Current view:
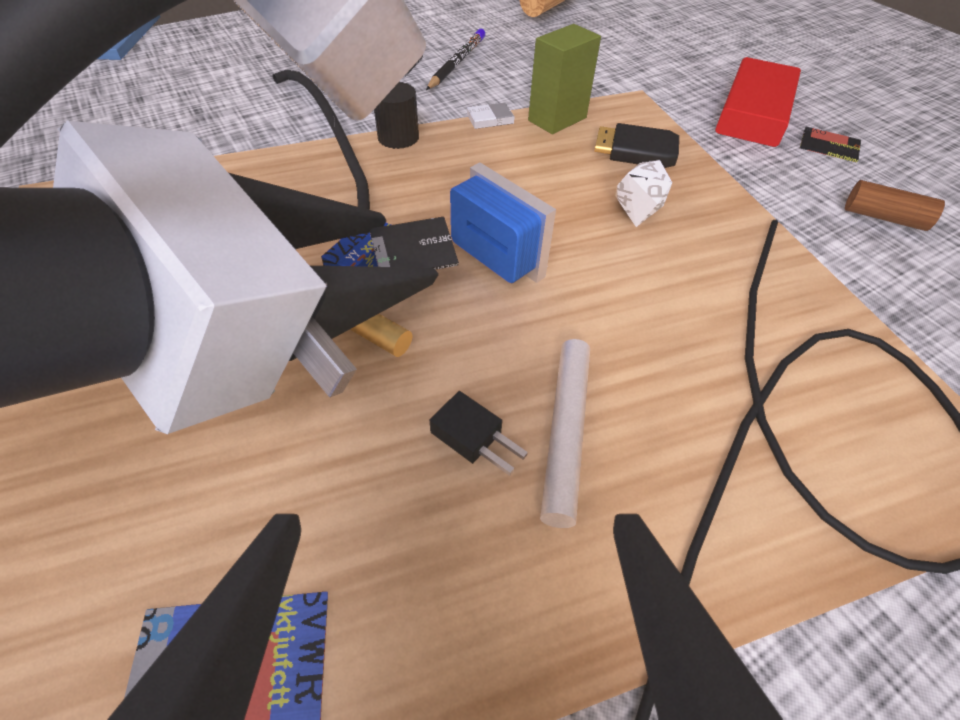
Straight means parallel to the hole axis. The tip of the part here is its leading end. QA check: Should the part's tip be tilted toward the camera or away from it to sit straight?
The tip should be tilted 18° away from the camera.
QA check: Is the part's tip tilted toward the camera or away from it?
The tip is tilted 18° toward the camera.
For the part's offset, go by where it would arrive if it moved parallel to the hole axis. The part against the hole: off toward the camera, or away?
toward the camera
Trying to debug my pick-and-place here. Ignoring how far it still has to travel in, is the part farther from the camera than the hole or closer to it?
Closer
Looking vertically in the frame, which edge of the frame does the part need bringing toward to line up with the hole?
The bottom edge
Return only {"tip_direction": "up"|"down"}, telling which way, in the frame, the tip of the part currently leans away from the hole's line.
{"tip_direction": "down"}
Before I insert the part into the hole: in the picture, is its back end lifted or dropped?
Lifted
